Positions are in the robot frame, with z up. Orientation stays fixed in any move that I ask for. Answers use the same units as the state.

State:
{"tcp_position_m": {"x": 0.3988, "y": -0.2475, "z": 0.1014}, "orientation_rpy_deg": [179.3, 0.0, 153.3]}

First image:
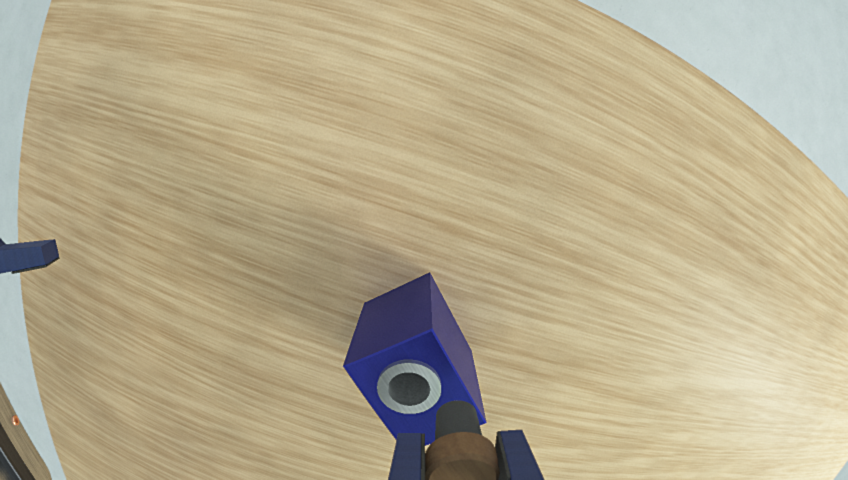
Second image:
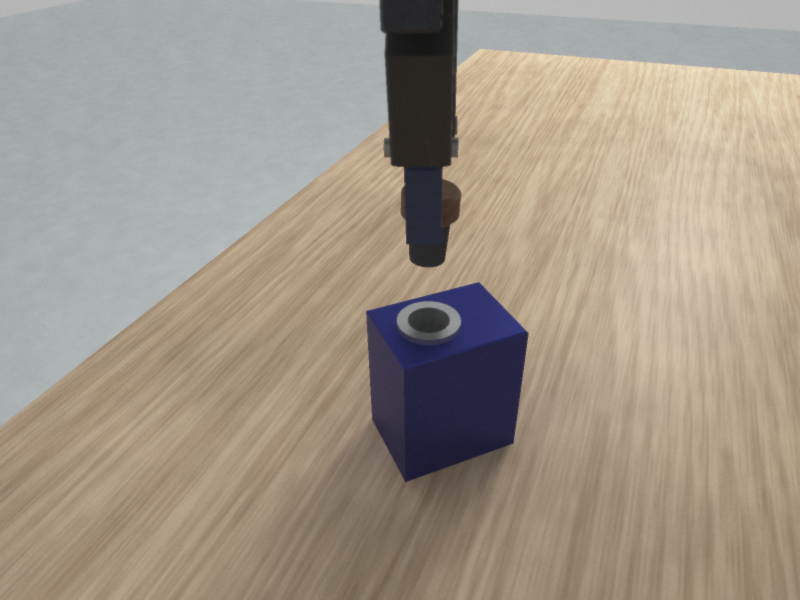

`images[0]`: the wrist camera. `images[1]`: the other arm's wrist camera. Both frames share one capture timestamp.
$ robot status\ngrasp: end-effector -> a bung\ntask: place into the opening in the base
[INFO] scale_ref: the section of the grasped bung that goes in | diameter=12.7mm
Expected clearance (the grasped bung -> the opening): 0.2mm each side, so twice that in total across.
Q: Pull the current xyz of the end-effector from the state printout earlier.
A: {"x": 0.3988, "y": -0.2475, "z": 0.1014}
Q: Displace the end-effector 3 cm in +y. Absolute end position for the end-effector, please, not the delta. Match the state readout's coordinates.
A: {"x": 0.3988, "y": -0.2175, "z": 0.1014}
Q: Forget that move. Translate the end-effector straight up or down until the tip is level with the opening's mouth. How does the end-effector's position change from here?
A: {"x": 0.0000, "y": 0.0000, "z": -0.0142}
